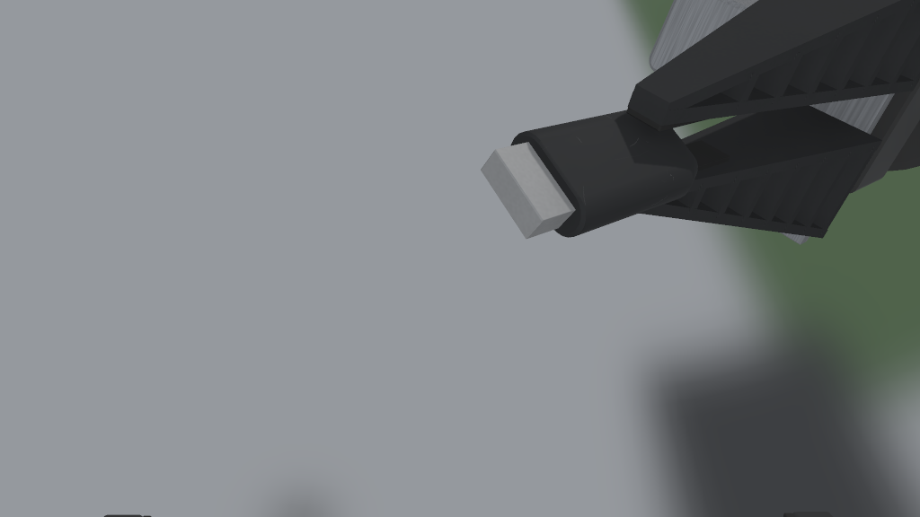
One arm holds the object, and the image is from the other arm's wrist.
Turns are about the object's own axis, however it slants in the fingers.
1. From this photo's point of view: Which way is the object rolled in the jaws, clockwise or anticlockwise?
clockwise

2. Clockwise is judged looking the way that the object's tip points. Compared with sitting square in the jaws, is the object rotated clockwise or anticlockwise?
anticlockwise

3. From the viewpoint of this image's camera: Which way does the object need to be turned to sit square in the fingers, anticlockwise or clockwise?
anticlockwise
